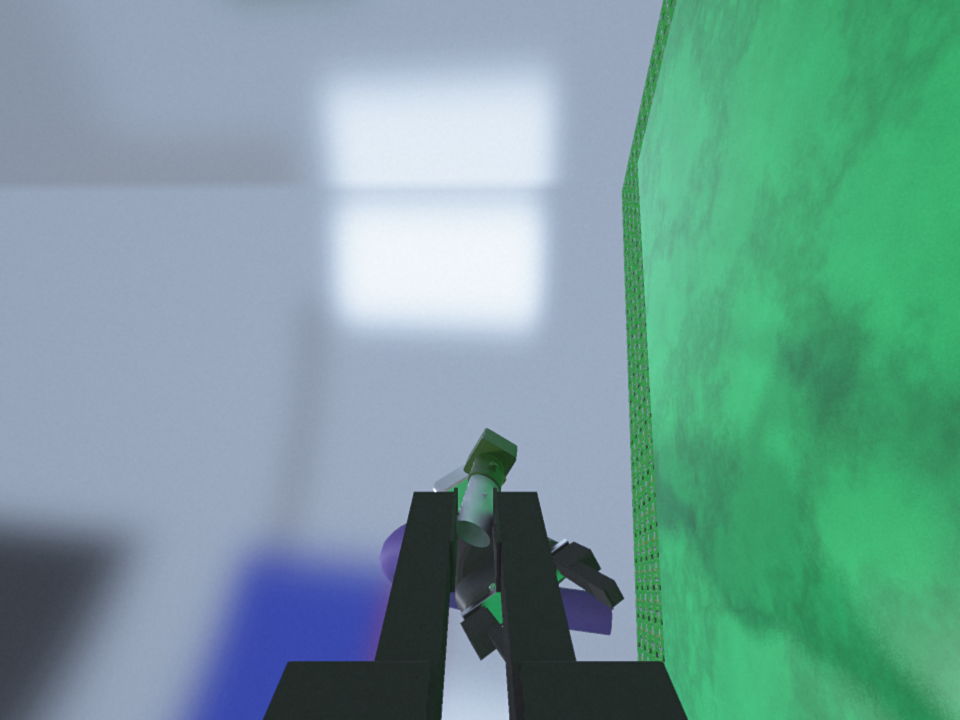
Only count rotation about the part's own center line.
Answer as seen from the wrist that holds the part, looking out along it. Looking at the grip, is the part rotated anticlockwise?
no
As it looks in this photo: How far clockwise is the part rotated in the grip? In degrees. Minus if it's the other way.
30
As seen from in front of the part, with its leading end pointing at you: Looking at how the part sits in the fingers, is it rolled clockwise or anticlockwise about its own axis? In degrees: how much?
anticlockwise, 30°
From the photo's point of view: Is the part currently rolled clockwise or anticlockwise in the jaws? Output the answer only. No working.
clockwise
